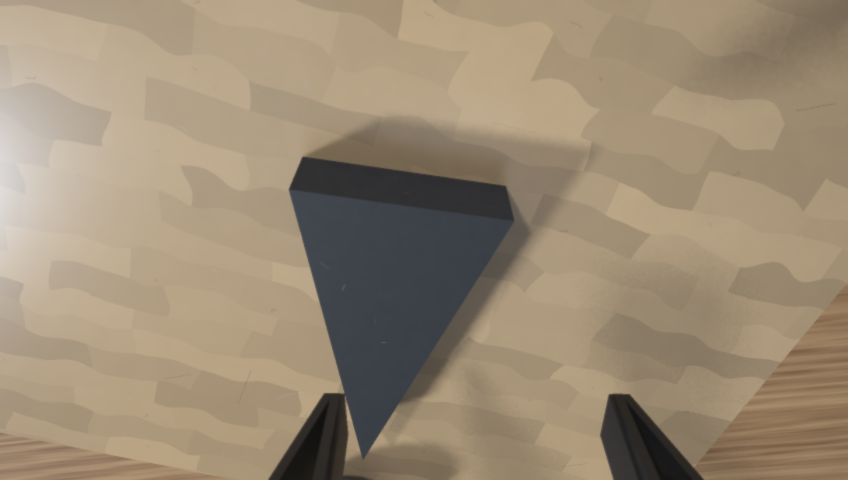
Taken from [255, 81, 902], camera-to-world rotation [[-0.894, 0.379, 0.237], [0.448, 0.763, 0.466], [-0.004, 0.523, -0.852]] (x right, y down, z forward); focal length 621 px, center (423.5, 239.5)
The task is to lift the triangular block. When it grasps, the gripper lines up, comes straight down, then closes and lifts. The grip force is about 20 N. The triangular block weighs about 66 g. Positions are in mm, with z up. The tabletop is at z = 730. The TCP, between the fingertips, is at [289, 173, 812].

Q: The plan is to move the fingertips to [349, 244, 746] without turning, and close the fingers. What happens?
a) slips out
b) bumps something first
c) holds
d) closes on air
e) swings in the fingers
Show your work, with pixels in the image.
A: Open fingertips: [324, 450] and [466, 450]
Their height above the table: 16 mm
Way in: clear.
The fingers overlap it by 6 mm from their tips.
Width at the pads: 1 mm
Once gripped, the pads press on it about 15° from head-on.
Weight: about 66 g
Center of mass: [389, 285], 69 mm horizontally from the middle of where it's gripped
The pads can hold that.
Answer: c
